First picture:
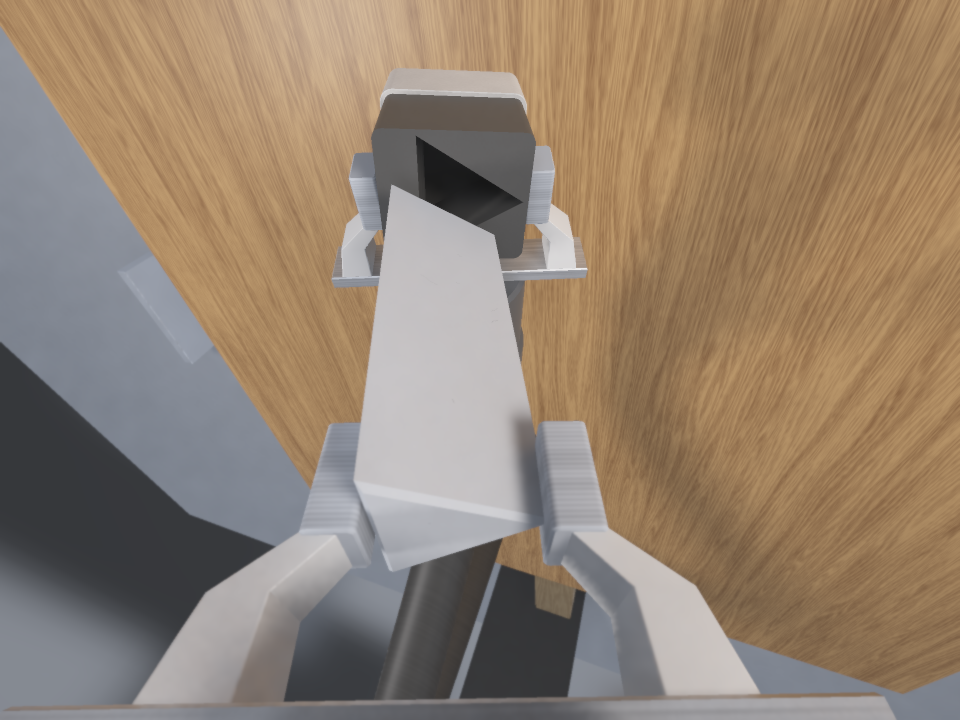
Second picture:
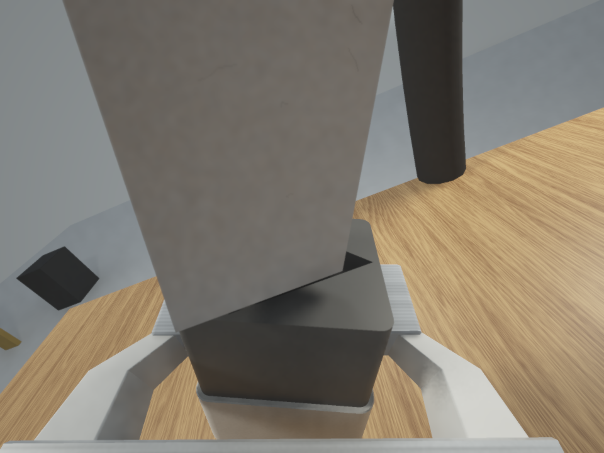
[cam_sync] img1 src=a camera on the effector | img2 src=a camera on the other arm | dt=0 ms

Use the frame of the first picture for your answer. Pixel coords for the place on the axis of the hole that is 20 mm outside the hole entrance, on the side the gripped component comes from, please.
(454, 230)
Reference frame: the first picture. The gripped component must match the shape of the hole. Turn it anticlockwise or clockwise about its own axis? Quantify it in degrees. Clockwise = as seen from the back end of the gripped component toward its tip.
2 degrees clockwise
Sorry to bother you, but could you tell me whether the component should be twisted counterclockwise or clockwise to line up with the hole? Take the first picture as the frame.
Clockwise
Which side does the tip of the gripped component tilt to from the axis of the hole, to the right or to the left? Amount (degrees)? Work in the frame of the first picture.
2 degrees left
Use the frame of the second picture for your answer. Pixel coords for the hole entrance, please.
(289, 257)
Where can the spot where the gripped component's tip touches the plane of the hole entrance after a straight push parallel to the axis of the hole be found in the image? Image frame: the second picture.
(254, 283)
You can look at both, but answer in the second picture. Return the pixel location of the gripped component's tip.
(252, 269)
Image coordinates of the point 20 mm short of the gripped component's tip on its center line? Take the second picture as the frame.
(247, 197)
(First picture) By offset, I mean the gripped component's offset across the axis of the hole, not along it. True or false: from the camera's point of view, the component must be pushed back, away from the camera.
False
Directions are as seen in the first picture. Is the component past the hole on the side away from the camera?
Yes
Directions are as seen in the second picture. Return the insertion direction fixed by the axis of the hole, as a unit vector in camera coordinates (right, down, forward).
[-0.02, 0.82, 0.57]
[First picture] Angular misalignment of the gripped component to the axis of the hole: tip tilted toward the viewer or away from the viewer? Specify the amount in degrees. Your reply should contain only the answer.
0 degrees
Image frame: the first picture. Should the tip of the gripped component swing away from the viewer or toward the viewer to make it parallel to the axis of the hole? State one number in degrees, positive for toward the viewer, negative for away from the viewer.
0
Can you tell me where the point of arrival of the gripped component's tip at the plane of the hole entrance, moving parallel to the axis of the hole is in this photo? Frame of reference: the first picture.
(431, 228)
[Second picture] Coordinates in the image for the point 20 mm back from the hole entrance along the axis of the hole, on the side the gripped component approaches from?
(288, 194)
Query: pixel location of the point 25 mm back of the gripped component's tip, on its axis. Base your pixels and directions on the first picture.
(431, 277)
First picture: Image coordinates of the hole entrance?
(454, 200)
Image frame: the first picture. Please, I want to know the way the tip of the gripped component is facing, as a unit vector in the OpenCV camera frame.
[-0.08, -0.71, 0.70]
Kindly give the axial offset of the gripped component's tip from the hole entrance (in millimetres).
5
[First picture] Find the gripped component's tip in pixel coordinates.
(431, 235)
